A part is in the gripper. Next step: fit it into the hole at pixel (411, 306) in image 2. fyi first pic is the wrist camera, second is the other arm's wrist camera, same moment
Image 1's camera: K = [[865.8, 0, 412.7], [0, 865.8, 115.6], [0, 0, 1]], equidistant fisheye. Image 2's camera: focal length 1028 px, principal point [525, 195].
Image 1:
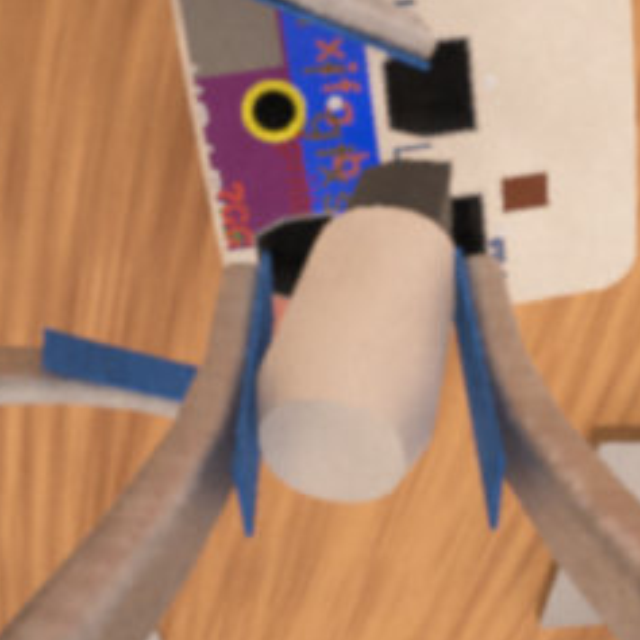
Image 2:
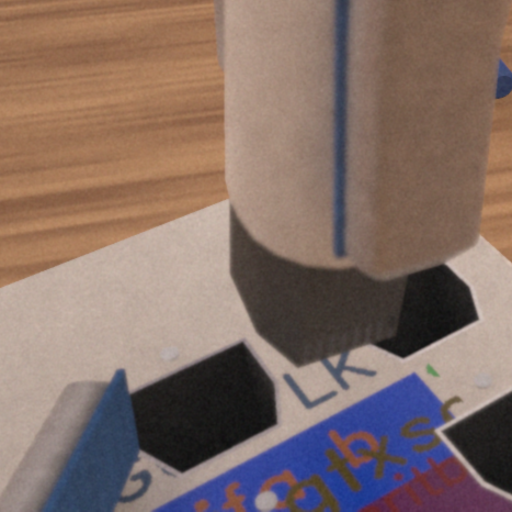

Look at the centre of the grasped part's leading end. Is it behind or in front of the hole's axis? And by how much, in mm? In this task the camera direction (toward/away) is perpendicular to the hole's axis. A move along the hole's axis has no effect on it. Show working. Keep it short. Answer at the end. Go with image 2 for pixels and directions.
Image 2: leading end at [322, 302], hole at [411, 306]
Image 1: leading end at [406, 202], hole at [445, 239]
Let g be the gap along the axis, d the offset away from image 2's camera, and s the offset to the right in image 2
s ≈ -9.3 mm
In image 2 it looks 1.2 mm out along the axis: 0.72 g + 0.69 d + 0.04 s = 1.2
In image 1 it looks -3.8 mm across the axis (right is positive): 0.81 d - 0.59 s = -3.8
Solving: g = 13.2 mm, d = -11.5 mm
Final answer: in front, 11.5 mm
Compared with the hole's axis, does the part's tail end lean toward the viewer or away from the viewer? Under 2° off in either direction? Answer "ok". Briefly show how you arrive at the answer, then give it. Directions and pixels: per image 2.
Leading end at [322, 302]
10 mm back along its center line: [329, 238]
If it were straight, that would be at [310, 224]
The difference has a component of 13.2 px toward the viewer
At about 6.87 px/mm, that's 13.2 / 6.87 = 1.9 mm
Its tail end leans asin(1.9 / 10) = 11° that way, so its leading end points away from the viewer
Final answer: toward
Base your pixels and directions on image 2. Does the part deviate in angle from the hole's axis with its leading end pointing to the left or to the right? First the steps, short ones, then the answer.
Leading end at [322, 302]
10 mm back along its center line: [329, 238]
If it were straight, that would be at [310, 224]
The difference has a component of 17.7 px to the right
At about 11.02 px/mm, that's 17.7 / 11.02 = 1.6 mm
Its tail end leans asin(1.6 / 10) = 9° that way, so its leading end points to the left
Final answer: left
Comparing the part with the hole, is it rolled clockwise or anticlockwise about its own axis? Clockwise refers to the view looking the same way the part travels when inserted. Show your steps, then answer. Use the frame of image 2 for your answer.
Across its leading end, its midline runs from [251, 324] to [388, 282]
Matched to the hole, that would run from [255, 331] to [384, 276]
So it's rolled about 7° clockwise
Final answer: clockwise
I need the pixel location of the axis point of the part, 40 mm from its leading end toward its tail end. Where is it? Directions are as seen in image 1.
[350, 387]
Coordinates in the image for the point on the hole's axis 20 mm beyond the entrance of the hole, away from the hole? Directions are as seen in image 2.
[400, 168]
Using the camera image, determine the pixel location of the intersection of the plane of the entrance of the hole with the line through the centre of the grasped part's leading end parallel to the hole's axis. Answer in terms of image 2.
[335, 391]
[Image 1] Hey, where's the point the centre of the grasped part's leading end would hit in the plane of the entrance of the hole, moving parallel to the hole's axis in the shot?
[398, 169]
